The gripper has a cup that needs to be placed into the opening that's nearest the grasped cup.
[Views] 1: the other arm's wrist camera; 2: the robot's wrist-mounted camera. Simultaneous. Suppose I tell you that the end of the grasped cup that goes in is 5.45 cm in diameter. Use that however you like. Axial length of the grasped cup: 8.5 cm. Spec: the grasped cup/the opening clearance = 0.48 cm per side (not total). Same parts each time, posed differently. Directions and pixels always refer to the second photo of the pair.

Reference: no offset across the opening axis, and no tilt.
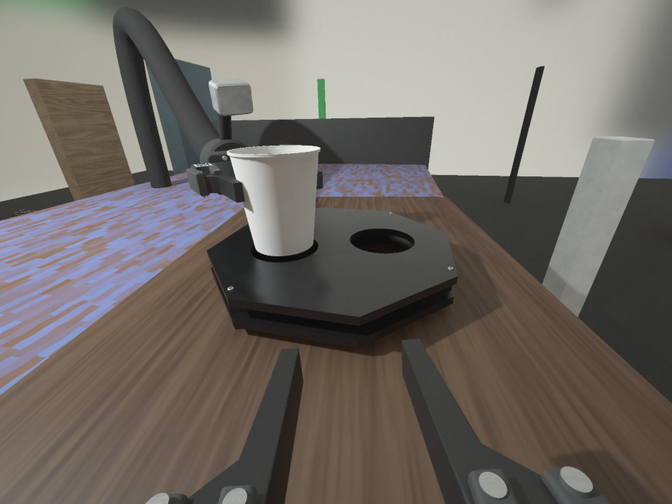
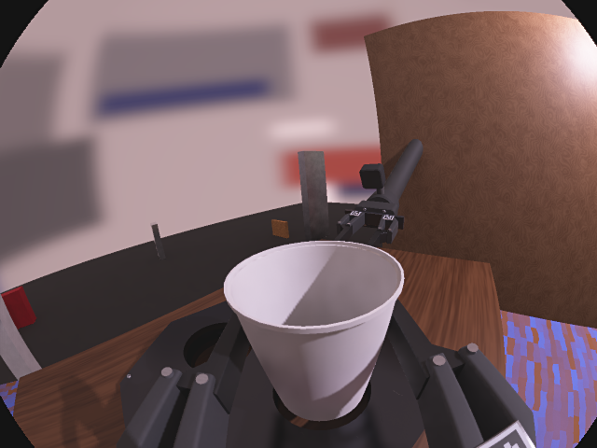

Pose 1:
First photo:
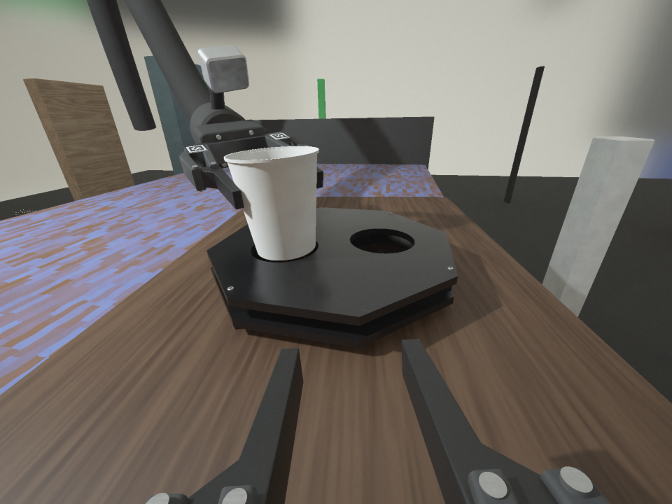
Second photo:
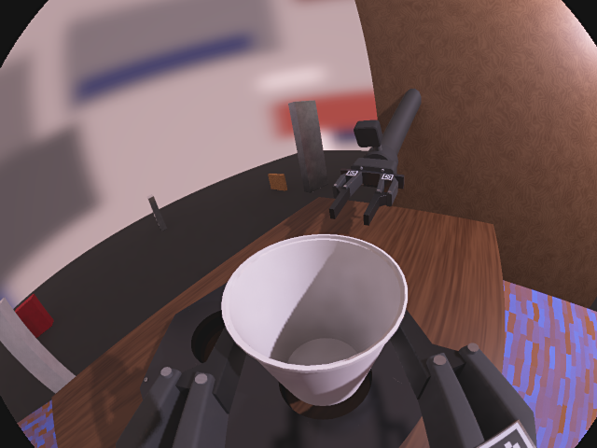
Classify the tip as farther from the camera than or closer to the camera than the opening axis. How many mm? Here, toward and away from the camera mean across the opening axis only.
farther, 4.3 mm

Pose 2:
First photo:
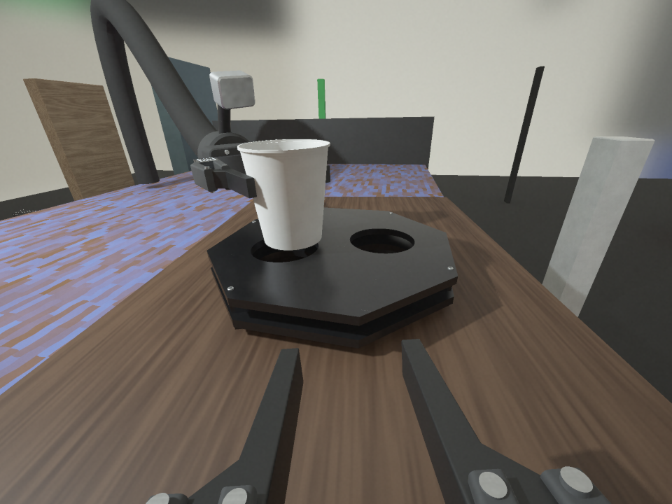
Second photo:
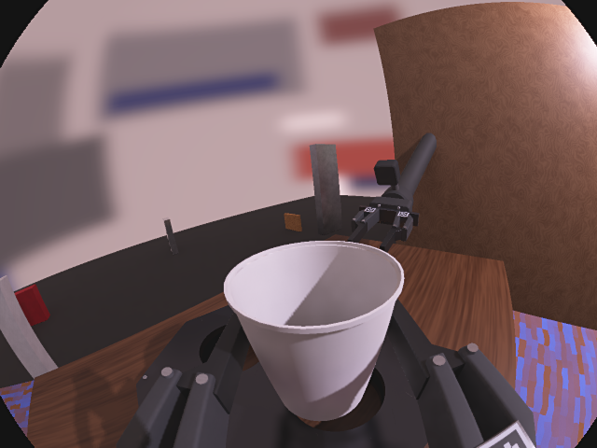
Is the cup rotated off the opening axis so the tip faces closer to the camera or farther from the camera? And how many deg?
closer, 2°
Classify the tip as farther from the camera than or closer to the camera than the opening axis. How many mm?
farther, 0.1 mm
